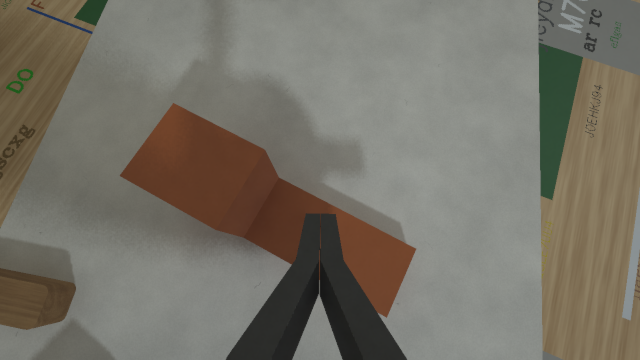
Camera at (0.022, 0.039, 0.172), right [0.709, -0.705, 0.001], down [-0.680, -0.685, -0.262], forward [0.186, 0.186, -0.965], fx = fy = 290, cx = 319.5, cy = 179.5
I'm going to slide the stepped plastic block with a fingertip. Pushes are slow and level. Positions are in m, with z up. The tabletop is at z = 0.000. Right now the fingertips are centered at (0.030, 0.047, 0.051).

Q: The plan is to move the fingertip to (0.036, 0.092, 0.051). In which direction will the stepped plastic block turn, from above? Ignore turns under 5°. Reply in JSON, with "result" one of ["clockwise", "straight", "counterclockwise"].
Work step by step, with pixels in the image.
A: The push goes from (320, 231) to (259, 147).
In the image, it goes mostly up.
The center of mass is at (254, 201). Projected to the push's height, it's at (239, 188).
The push's line passes right of the center of mass.
Pushing up, right of the center of mass, turns it counterclockwise.
Answer: {"result": "counterclockwise"}

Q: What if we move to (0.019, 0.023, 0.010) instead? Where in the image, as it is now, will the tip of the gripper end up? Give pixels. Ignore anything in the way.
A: (337, 285)

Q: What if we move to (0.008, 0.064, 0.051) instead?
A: (253, 239)

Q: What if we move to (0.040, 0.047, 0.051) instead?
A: (338, 213)
